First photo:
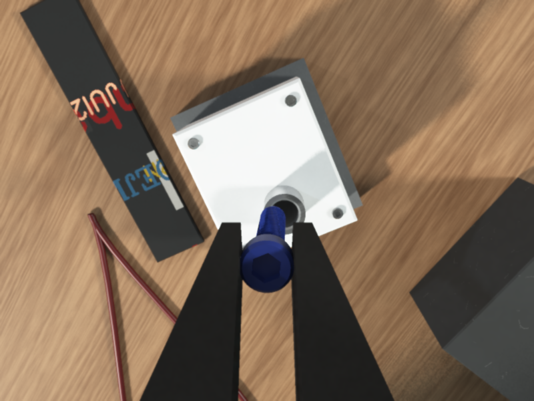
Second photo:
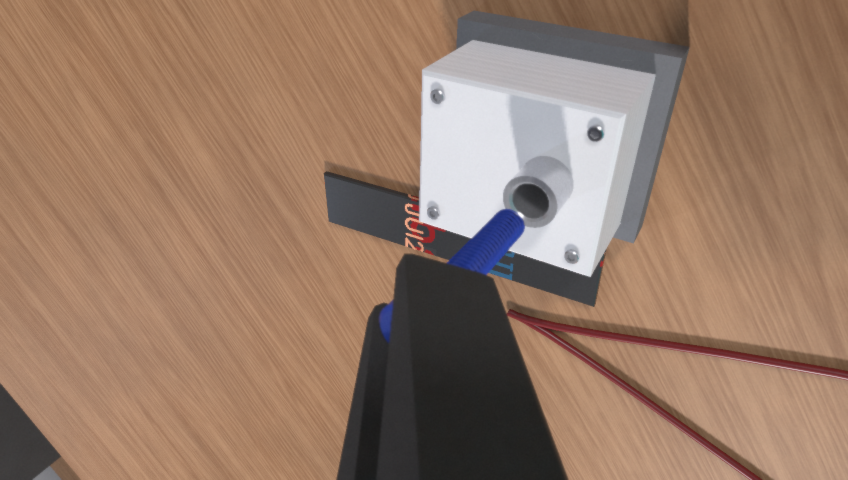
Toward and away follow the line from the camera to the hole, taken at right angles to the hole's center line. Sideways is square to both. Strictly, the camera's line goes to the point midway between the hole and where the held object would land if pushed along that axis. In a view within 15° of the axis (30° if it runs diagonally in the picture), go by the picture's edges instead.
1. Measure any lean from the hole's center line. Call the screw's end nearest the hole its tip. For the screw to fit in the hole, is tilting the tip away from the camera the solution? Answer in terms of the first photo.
No
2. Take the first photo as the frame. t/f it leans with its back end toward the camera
true
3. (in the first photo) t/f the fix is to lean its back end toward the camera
false
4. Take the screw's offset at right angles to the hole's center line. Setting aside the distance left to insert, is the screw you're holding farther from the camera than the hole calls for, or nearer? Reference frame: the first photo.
Nearer
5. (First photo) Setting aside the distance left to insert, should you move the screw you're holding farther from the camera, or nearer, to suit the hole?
Farther
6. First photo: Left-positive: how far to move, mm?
-3.6 mm
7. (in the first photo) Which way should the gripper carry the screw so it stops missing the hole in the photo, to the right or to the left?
It should carry it to the right.
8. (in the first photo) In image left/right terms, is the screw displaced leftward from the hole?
Yes
